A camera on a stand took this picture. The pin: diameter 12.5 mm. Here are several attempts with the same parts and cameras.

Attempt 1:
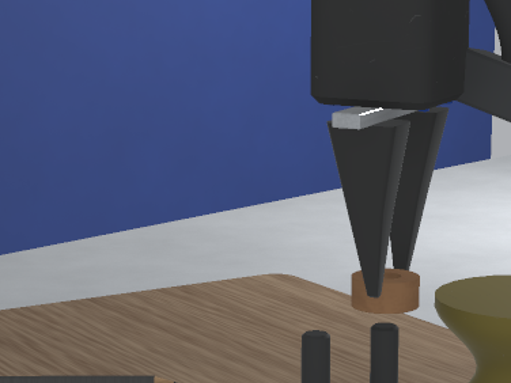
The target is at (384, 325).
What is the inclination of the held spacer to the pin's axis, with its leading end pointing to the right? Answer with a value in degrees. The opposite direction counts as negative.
0
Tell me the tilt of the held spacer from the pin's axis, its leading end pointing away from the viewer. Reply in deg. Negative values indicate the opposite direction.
0
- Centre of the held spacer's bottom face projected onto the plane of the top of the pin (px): (384, 325)

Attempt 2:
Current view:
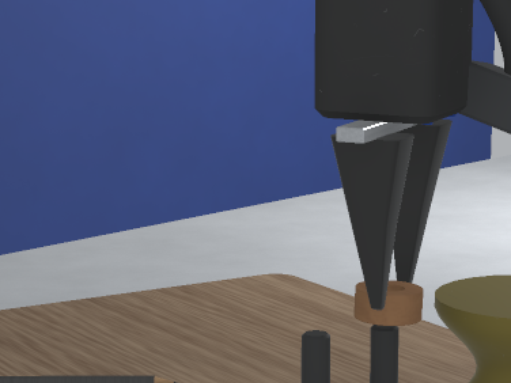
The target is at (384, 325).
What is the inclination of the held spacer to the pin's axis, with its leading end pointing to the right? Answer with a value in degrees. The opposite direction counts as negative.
-2
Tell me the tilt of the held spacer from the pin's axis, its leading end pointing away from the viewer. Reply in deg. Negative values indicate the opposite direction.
0
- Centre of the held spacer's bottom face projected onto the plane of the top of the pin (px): (387, 324)

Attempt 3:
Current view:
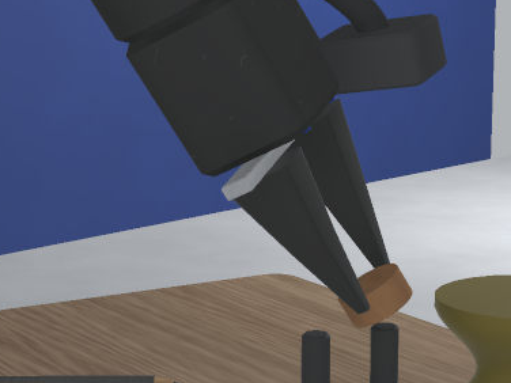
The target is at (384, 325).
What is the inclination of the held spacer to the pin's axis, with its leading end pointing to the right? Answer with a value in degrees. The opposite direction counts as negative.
31
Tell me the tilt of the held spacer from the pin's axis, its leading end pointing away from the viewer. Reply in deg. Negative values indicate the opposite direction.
6
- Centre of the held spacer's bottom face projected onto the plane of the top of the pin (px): (382, 326)

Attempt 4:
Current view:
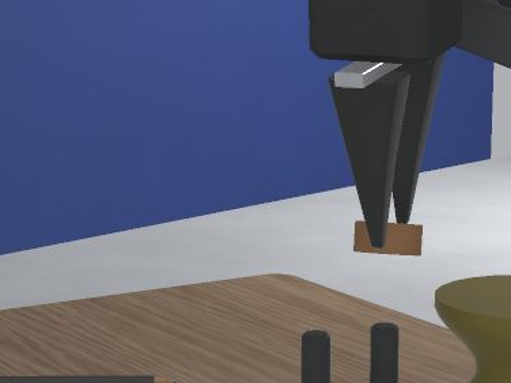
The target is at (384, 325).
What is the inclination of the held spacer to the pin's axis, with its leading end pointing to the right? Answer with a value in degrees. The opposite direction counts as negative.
-3
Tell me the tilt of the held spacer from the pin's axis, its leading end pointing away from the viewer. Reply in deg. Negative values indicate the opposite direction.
-11
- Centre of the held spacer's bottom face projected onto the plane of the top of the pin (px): (386, 320)

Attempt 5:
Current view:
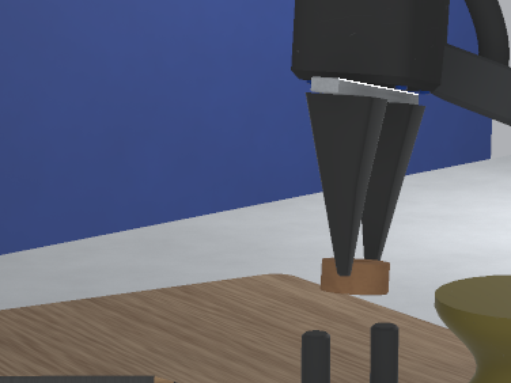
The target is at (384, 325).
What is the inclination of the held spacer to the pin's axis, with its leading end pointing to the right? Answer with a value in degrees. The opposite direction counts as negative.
-3
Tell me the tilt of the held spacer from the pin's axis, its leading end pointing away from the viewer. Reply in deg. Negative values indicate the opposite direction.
-8
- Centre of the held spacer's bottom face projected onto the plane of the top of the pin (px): (353, 322)

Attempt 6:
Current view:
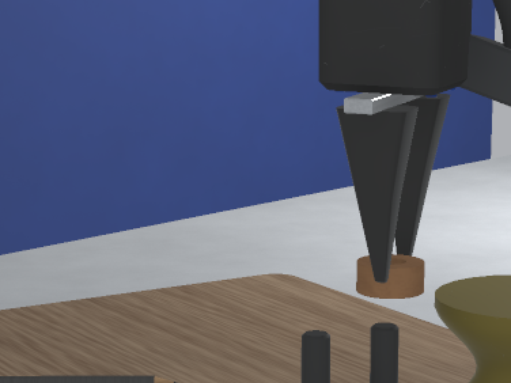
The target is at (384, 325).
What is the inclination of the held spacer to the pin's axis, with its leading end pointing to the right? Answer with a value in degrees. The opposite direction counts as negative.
0
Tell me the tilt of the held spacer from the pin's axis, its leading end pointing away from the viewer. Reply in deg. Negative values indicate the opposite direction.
0
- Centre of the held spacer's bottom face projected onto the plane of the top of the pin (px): (389, 322)

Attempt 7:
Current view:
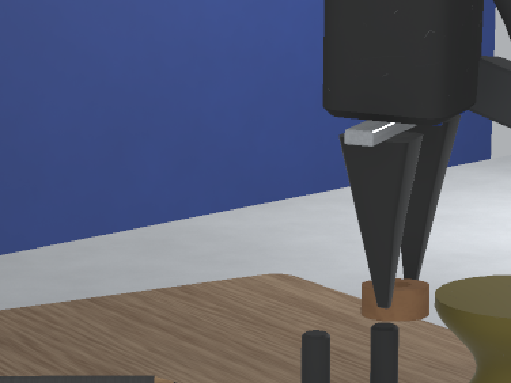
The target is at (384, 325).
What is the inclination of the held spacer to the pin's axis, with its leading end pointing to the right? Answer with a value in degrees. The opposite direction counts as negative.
1
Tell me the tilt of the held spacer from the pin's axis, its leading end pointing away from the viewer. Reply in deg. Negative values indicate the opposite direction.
-3
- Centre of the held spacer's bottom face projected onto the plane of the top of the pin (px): (395, 326)

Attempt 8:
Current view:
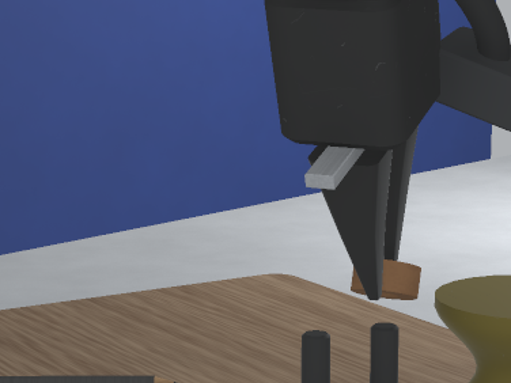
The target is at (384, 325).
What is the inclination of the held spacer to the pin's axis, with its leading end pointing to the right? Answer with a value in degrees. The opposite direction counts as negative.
-6
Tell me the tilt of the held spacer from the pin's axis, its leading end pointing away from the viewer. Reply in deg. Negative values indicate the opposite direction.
-20
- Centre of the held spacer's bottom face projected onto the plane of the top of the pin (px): (383, 322)
